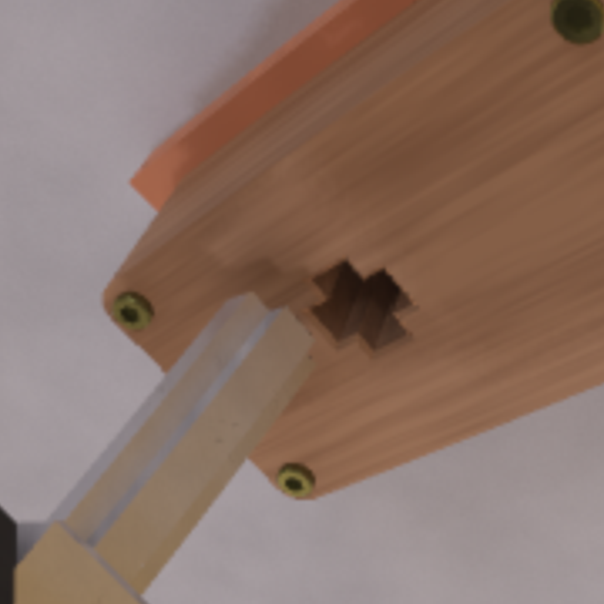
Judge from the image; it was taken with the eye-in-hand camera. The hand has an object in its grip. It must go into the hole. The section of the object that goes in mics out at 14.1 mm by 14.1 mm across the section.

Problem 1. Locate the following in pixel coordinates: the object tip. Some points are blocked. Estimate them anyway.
[272, 330]
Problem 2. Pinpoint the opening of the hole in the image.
[359, 309]
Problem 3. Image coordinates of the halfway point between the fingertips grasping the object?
[53, 598]
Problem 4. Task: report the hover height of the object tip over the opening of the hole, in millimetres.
7 mm
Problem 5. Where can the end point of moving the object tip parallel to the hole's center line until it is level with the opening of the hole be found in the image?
[285, 303]
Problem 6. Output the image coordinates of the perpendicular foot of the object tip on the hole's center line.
[348, 337]
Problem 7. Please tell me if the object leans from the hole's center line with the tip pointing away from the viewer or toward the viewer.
toward
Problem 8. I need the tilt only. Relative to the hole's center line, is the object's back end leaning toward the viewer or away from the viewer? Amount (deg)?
away, 16°
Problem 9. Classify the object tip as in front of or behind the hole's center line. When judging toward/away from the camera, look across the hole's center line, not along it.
behind
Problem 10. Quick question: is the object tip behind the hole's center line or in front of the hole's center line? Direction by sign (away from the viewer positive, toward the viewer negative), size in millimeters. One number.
5
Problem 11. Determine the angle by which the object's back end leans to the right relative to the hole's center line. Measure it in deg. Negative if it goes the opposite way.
-11
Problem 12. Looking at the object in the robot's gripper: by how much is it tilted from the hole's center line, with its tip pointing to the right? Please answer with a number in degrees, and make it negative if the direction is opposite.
11
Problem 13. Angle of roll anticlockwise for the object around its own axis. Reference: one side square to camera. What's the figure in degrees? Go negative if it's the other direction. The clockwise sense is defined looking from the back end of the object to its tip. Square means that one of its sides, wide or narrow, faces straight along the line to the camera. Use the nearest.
-19
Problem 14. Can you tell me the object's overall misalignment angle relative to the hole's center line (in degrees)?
20°
